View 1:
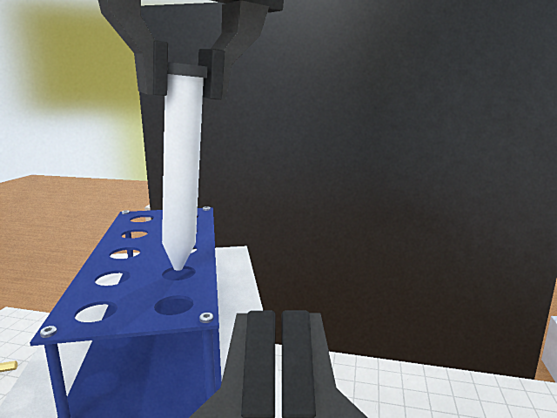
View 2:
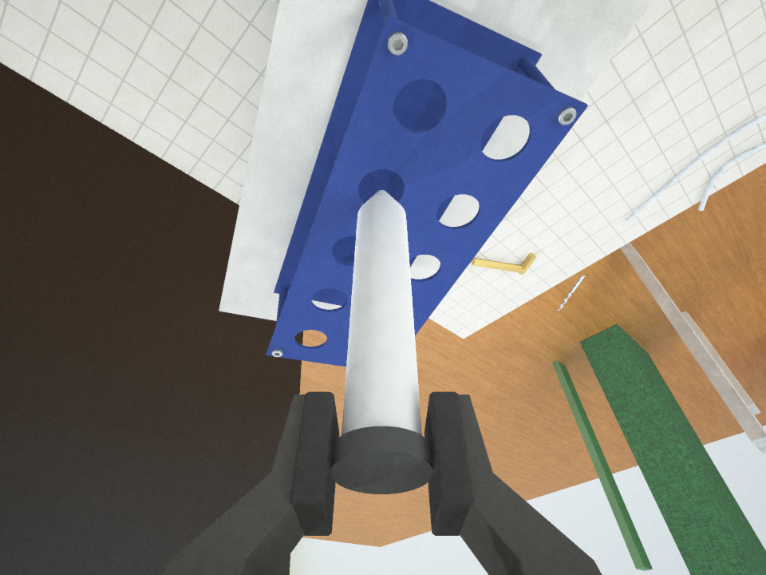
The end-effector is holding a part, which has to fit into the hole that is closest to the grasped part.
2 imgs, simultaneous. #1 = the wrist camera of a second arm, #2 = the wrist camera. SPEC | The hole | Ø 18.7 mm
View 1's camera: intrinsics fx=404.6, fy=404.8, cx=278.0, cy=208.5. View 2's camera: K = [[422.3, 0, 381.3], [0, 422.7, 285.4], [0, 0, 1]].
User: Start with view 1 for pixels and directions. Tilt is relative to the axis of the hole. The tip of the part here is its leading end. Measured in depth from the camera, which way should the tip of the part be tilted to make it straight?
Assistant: Toward the camera

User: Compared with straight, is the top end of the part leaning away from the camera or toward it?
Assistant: Toward

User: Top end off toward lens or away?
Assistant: toward

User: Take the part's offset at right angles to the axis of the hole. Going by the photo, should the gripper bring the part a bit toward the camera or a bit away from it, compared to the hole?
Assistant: A bit toward the camera, 1.0 mm.

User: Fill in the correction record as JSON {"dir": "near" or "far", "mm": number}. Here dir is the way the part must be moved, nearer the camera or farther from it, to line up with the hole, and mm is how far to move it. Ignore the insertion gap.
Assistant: {"dir": "near", "mm": 1.0}

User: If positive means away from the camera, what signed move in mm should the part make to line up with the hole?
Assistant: -1.0 mm

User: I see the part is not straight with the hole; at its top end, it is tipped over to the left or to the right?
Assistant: It is tipped to the right.

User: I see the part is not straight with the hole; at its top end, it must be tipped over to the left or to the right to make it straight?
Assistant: It must be tipped to the left.

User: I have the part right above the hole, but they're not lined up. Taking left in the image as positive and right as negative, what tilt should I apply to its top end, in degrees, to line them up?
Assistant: 5°
